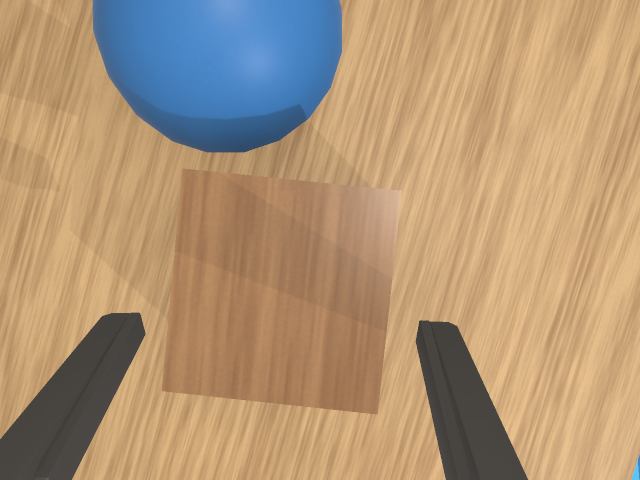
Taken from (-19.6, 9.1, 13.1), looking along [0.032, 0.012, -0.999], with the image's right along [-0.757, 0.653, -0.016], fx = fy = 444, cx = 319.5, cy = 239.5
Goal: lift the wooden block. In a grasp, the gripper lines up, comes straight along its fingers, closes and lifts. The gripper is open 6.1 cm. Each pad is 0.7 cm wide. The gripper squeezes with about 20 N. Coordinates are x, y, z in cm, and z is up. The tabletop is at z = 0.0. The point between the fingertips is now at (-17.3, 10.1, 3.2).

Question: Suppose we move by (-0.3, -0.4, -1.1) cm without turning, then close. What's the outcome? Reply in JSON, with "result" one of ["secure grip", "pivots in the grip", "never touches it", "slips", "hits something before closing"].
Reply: {"result": "secure grip"}

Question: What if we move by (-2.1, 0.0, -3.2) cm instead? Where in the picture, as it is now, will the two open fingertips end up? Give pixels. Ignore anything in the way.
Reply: (241, 253) and (449, 258)

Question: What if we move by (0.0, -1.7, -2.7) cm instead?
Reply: (142, 256) and (357, 261)
